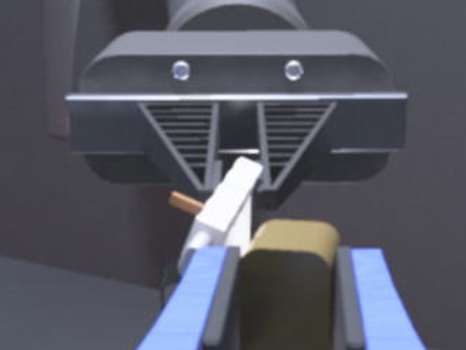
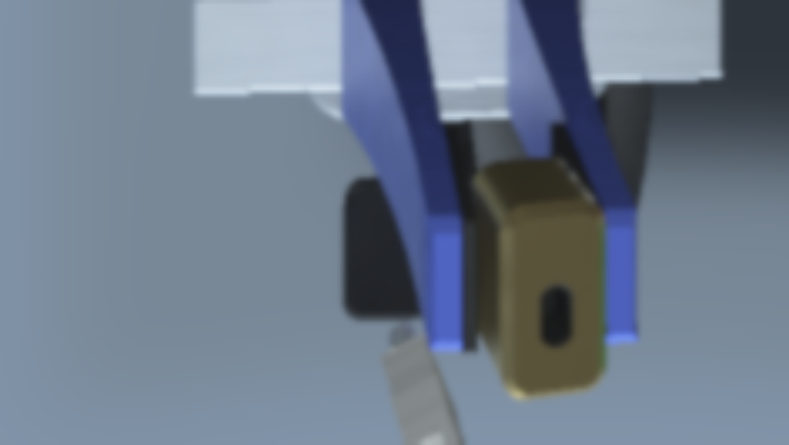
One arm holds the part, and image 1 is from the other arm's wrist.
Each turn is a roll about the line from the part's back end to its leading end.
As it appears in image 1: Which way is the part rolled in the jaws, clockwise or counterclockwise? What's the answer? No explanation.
clockwise
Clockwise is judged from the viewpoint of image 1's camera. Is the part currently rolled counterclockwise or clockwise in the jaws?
clockwise
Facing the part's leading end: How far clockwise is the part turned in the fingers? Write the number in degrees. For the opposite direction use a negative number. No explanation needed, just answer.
22.1
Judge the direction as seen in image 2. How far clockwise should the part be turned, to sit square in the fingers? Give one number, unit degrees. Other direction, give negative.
22.1
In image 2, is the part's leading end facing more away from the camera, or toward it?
away
